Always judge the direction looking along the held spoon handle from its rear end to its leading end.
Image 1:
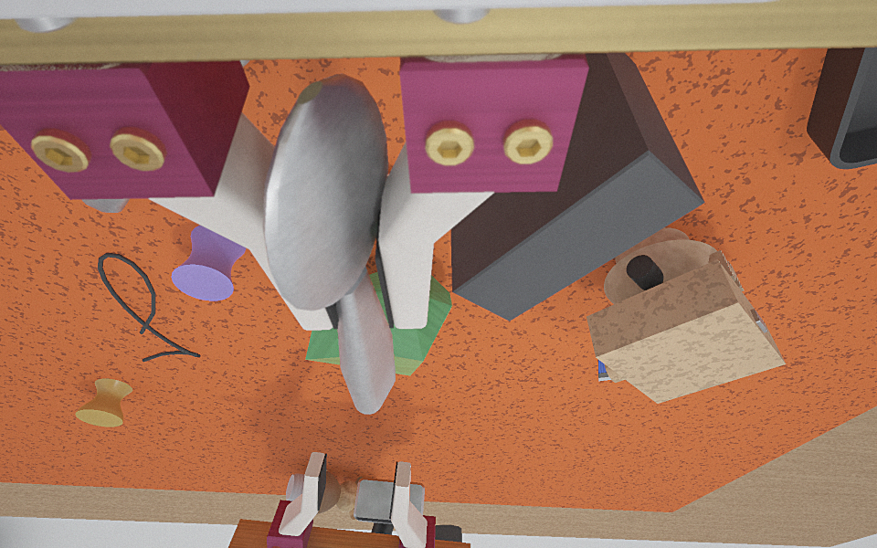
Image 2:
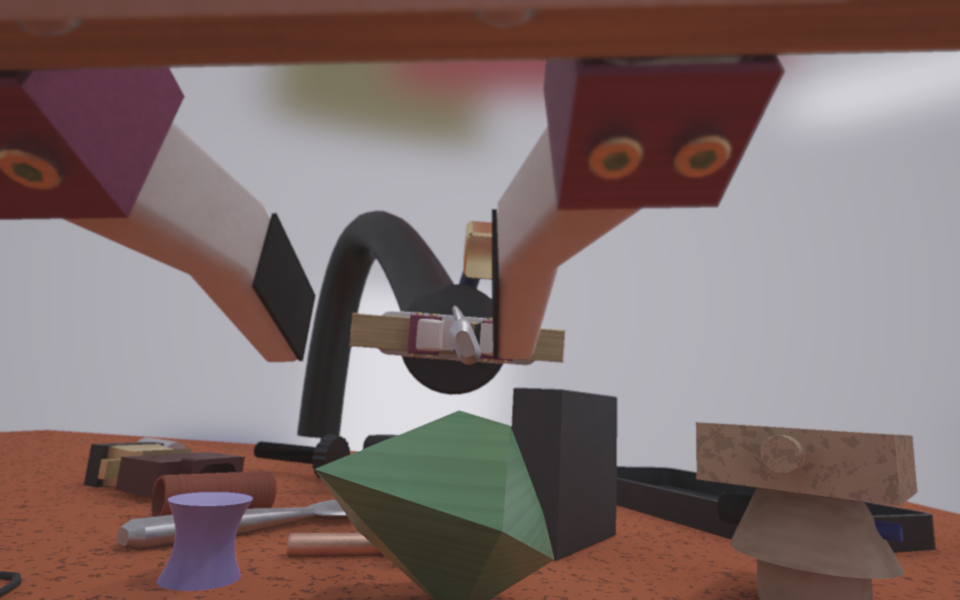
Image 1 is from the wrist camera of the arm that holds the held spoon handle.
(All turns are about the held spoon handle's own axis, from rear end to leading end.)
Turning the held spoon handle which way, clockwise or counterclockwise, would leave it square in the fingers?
counterclockwise

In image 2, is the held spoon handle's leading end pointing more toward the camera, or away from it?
toward

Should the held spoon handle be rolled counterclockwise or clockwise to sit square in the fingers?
counterclockwise
